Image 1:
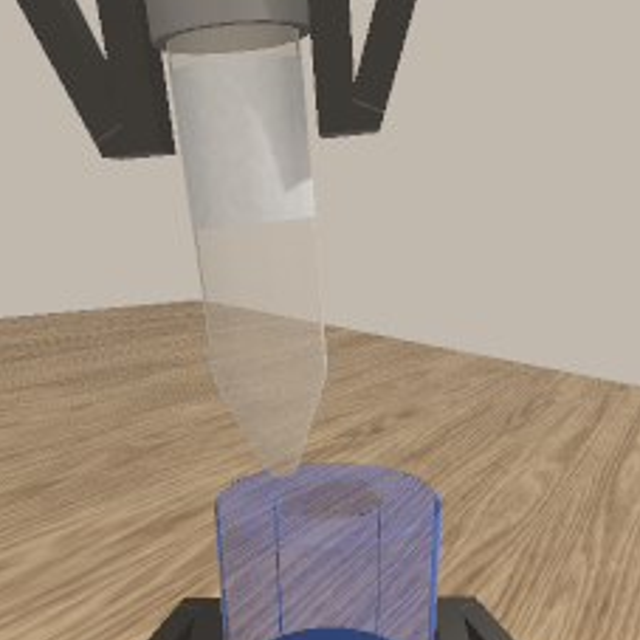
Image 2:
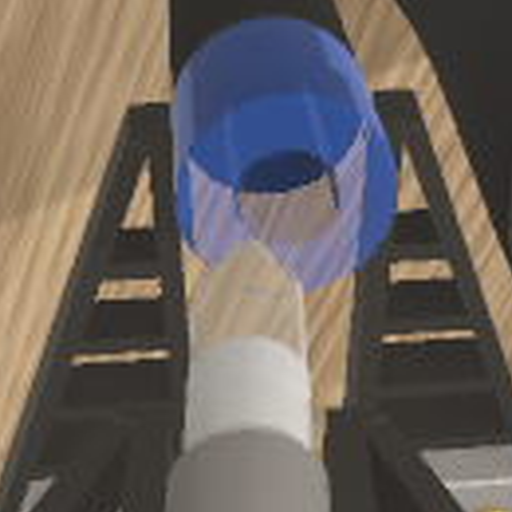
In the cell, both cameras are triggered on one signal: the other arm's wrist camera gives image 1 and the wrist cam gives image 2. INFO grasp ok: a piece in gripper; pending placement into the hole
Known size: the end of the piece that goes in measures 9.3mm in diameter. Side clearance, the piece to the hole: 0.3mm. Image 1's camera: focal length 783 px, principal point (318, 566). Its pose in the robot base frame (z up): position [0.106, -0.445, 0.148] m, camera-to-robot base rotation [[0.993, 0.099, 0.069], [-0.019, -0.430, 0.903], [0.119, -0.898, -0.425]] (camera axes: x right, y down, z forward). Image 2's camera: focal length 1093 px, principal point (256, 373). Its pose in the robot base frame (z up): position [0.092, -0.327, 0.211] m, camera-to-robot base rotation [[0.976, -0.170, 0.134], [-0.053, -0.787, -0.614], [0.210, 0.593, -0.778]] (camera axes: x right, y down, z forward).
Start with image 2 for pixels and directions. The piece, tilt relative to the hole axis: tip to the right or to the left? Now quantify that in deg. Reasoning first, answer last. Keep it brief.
Tip at (249, 249)
30 mm back along its center line: (248, 473)
If it were straight, that would be at (279, 474)
The difference has a component of 30.2 px to the left
At about 14.27 px/mm, that's 30.2 / 14.27 = 2.1 mm
Its back end leans asin(2.1 / 30) = 4° that way, so its tip points to the right
So: Right, 4°

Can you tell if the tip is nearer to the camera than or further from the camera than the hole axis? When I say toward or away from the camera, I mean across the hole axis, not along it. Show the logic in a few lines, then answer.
Image 2: tip at (249, 249), hole at (287, 201)
Image 1: tip at (282, 472), hole at (327, 496)
Let g be the gap along the axis, d the offset away from image 2's camera, and s the offset to the right in image 2
s ≈ -4.2 mm
In image 2 it looks 3.6 mm out along the axis: 0.49 g + 0.87 d + 0.04 s = 3.6
In image 1 it looks 2.1 mm out along the axis: 0.94 g - 0.35 d + 0.04 s = 2.1
Solving: g = 3.3 mm, d = 2.5 mm
So: Further

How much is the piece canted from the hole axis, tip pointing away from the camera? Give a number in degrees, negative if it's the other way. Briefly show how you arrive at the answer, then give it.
If it were straight, the piece would be seen about 32° from end-on
It's seen about 31° from end-on
Its back end leans 32 - 31 = 1° nearer to the camera, so its tip points further from the camera
So: 1
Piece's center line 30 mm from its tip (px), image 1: (236, 69)
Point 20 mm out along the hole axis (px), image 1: (323, 264)
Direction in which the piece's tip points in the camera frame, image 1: [0.09, 0.90, 0.43]
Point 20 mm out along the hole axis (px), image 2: (312, 327)
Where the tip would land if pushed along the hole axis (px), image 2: (247, 231)
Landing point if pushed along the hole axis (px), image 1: (283, 508)

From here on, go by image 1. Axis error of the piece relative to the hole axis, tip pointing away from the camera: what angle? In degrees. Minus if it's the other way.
-1
